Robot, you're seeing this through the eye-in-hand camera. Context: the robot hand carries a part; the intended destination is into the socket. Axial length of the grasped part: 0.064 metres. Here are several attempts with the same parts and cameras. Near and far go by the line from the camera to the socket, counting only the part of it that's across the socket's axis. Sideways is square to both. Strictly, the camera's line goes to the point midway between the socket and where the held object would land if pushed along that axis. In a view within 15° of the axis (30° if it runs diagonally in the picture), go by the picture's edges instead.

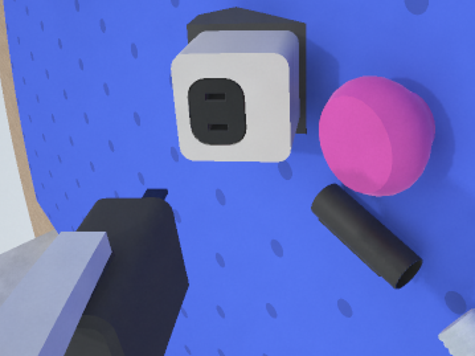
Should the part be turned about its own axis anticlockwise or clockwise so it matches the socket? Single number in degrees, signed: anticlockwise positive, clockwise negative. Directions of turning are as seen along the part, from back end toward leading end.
-2
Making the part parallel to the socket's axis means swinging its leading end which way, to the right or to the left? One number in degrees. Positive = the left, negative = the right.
0
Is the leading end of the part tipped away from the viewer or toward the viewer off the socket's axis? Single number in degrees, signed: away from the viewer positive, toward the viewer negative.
0
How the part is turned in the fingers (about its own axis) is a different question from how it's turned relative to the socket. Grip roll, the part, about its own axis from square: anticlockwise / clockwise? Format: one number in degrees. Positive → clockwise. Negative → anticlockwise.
0
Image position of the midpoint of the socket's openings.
[217, 112]

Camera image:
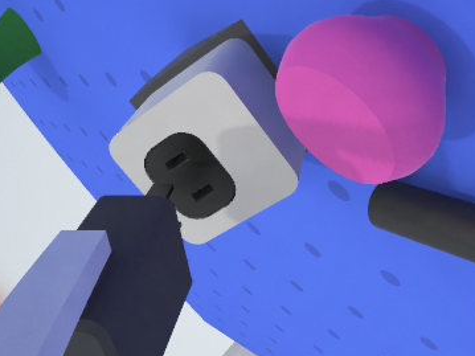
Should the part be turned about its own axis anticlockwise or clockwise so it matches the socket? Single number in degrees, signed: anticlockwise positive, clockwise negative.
31
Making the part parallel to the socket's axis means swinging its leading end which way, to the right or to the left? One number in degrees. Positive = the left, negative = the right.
1
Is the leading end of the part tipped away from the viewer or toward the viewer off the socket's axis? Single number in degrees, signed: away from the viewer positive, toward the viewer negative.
-2
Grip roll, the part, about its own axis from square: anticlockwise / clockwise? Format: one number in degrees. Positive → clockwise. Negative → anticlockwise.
0
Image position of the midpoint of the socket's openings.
[189, 177]

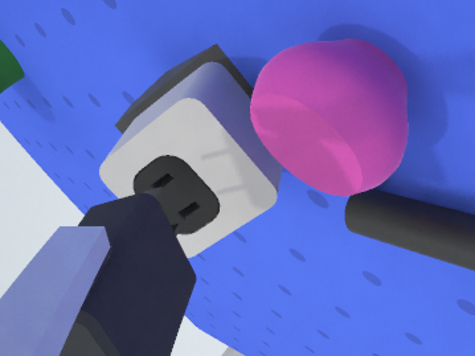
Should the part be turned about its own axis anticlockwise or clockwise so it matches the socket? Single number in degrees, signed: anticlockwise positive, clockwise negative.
19
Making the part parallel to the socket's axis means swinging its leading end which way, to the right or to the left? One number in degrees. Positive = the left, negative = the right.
2
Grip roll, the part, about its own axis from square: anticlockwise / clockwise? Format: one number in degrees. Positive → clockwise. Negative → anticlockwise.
-14
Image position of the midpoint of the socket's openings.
[175, 196]

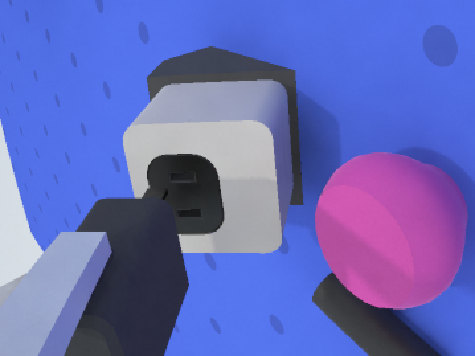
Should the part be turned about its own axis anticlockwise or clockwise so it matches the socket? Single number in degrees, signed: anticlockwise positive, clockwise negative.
0
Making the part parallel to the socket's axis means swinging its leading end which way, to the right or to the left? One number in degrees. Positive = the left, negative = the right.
0
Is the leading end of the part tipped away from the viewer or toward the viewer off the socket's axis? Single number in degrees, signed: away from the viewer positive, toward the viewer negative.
0
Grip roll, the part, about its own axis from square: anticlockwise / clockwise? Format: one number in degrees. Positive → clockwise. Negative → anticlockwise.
0
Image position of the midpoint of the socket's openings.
[185, 195]
